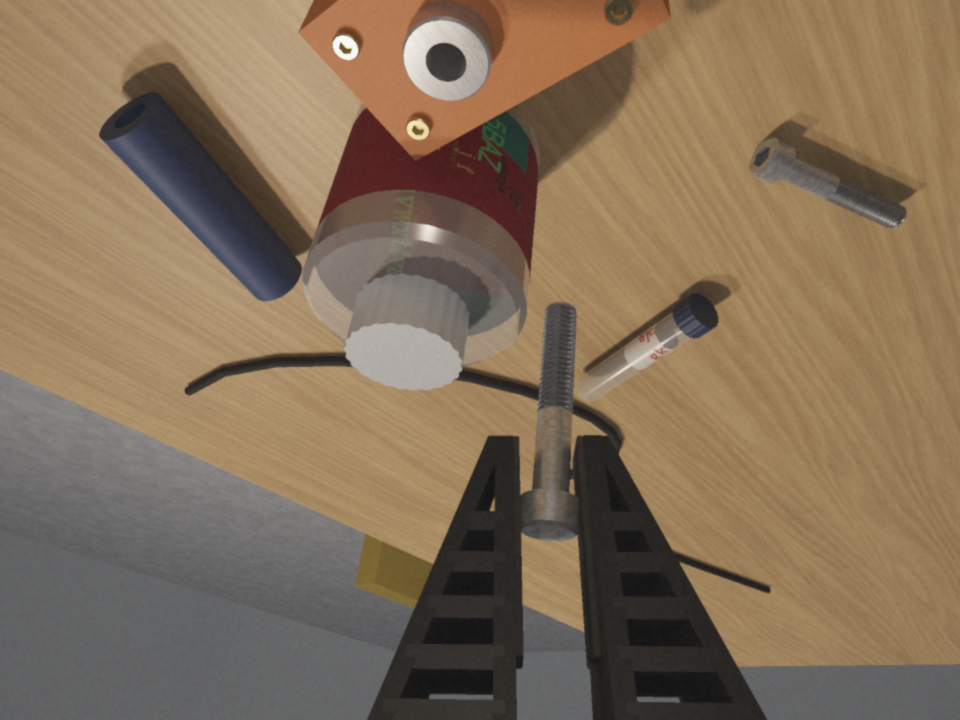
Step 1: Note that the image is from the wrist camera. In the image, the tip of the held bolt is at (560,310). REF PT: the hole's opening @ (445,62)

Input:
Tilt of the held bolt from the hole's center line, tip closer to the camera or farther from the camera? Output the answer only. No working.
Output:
closer
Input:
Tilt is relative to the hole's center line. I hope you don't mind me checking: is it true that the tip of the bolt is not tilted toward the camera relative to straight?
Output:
No
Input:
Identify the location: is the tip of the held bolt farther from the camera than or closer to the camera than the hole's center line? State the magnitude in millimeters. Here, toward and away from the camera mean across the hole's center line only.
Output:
35.6 mm farther
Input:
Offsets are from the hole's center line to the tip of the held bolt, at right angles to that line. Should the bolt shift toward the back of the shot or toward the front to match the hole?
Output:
Toward the front
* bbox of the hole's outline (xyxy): [425, 42, 466, 81]
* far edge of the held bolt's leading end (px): (558,319)
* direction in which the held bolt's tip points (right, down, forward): [0.11, -0.85, 0.51]
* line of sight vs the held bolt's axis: 54°
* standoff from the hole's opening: 16.3 mm
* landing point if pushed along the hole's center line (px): (563,245)
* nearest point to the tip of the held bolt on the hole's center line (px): (429,130)
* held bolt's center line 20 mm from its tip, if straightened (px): (556,405)
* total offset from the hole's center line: 42.8 mm
